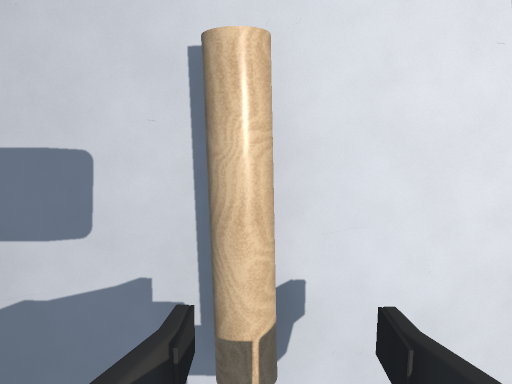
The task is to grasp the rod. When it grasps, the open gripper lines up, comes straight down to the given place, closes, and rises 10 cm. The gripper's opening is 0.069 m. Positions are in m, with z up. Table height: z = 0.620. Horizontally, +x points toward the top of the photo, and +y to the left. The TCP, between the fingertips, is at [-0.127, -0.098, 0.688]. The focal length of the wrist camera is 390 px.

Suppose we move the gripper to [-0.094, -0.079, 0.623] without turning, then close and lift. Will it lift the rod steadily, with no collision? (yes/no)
yes
